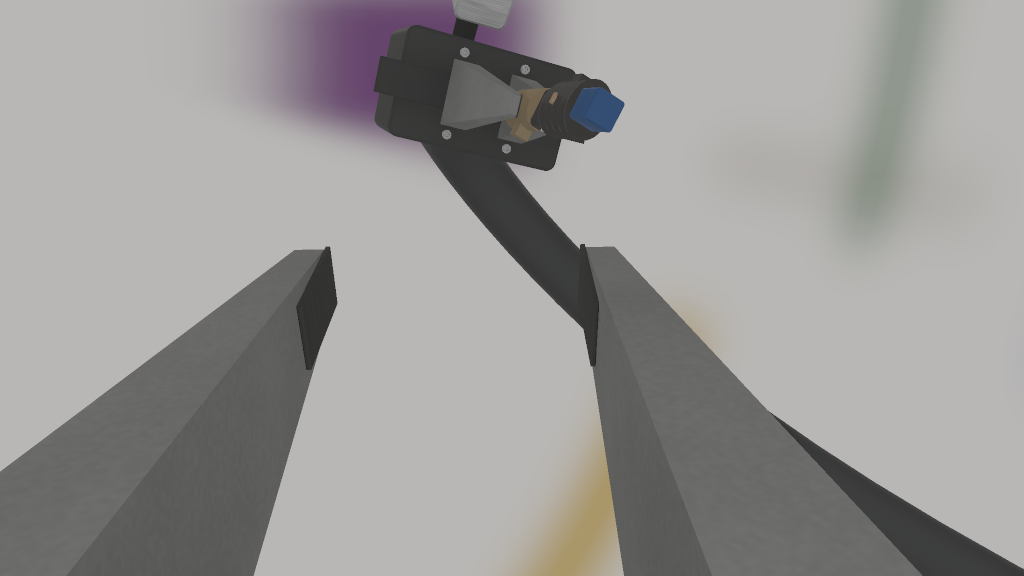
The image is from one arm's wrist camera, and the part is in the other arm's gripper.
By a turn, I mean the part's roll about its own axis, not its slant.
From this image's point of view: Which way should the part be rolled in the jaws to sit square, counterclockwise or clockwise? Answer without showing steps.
counterclockwise

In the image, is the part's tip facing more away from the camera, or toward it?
toward
